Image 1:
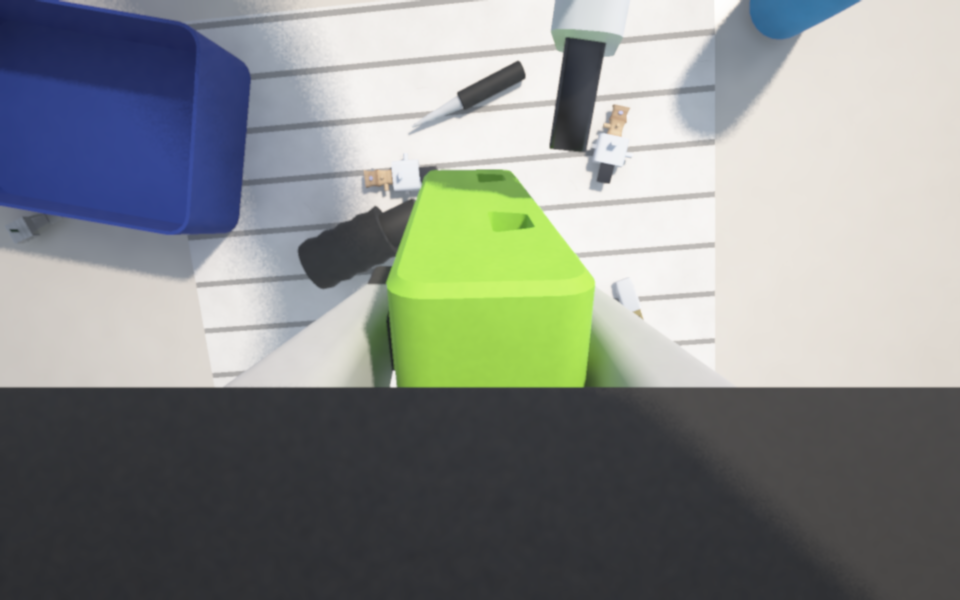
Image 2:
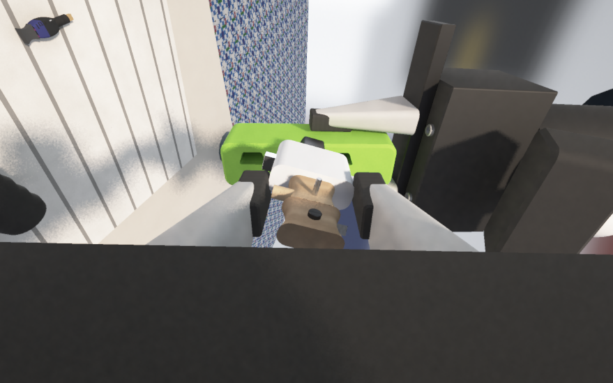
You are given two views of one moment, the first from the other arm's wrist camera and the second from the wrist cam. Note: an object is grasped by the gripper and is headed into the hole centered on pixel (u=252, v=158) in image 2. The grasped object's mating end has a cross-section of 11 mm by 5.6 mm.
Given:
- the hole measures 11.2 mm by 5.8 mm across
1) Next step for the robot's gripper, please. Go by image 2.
Swing the object's rear end 2° right and 6° to the far side, pivoting on its tip. Turn it 15° counterclockwise, as seen from its rear end. Shift the object 22.3 mm left and 14.5 mm to the far side. Then guide it straight in.
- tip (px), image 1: [568, 149]
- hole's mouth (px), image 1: [491, 177]
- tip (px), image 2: [312, 145]
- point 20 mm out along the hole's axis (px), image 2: [244, 184]
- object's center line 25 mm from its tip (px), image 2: [311, 173]
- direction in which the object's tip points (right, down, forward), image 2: [0.02, -0.47, 0.88]
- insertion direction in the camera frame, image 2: [0.00, -0.57, 0.82]
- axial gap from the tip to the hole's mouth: 8.1 mm
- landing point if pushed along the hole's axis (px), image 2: [312, 136]
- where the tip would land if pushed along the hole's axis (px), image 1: [564, 201]
